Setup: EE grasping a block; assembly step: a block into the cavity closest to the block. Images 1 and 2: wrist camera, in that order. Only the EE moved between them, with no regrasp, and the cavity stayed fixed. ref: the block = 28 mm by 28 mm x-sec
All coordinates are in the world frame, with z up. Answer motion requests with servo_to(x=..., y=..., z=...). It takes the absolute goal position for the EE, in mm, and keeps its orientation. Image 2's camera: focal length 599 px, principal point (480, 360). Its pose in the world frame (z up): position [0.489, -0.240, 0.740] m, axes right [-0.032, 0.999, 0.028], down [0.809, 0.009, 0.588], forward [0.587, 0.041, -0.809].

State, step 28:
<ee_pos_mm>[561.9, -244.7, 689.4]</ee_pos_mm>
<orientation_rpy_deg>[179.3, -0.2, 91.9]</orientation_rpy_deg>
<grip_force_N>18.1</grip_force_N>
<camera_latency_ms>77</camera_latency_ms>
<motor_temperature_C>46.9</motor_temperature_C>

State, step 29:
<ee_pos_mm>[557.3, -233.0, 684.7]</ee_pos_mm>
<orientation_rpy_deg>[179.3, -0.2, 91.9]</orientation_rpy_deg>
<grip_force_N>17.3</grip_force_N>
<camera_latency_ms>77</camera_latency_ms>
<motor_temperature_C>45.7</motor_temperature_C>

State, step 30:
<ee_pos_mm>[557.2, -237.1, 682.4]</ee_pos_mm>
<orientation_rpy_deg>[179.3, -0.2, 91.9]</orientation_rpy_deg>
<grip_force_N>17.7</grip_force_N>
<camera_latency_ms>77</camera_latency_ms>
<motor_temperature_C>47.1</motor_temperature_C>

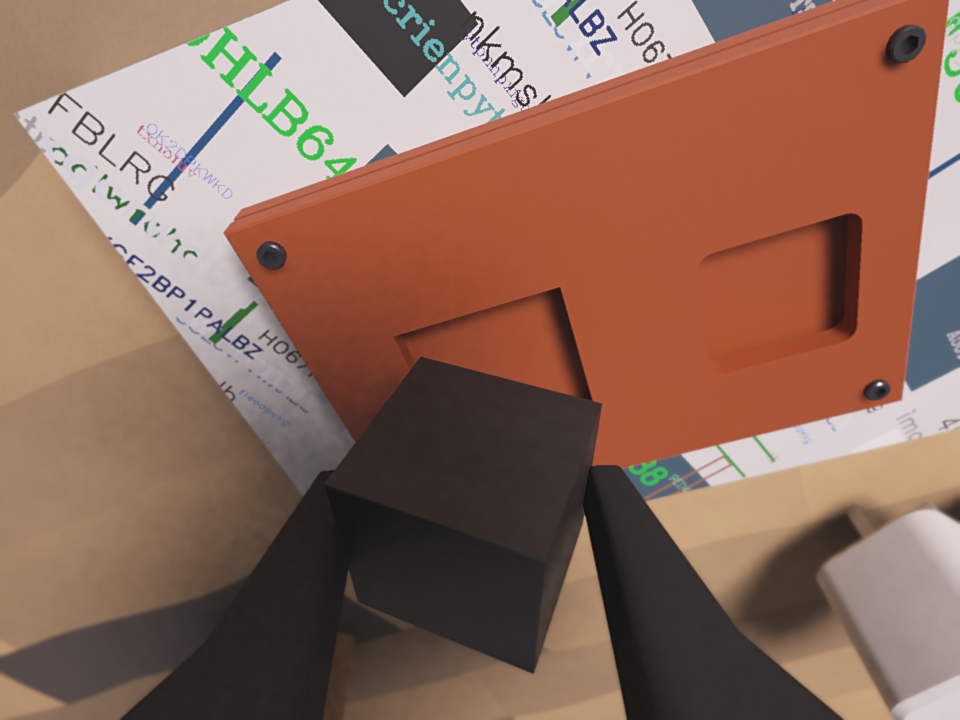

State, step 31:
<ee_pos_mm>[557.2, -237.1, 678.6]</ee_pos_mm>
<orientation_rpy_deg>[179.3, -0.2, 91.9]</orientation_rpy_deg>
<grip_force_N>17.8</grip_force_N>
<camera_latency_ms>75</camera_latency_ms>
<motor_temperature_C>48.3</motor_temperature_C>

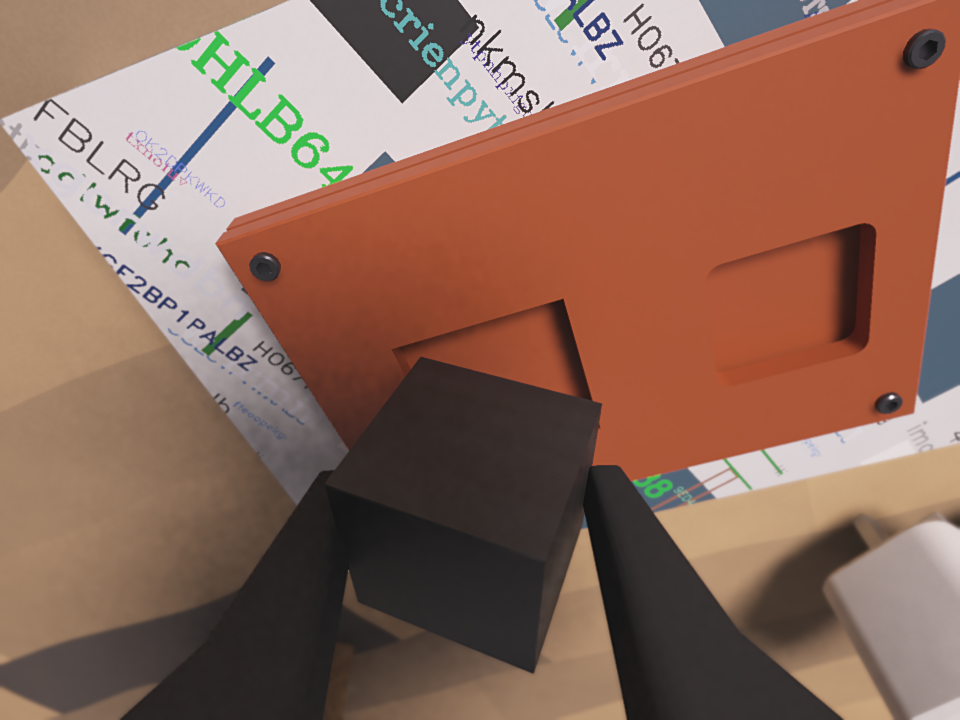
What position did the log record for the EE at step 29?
[557.3, -233.0, 684.7]

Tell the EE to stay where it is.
servo_to(x=557.2, y=-237.1, z=678.6)

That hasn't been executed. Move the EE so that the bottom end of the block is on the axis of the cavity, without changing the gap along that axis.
servo_to(x=557.2, y=-237.0, z=678.6)
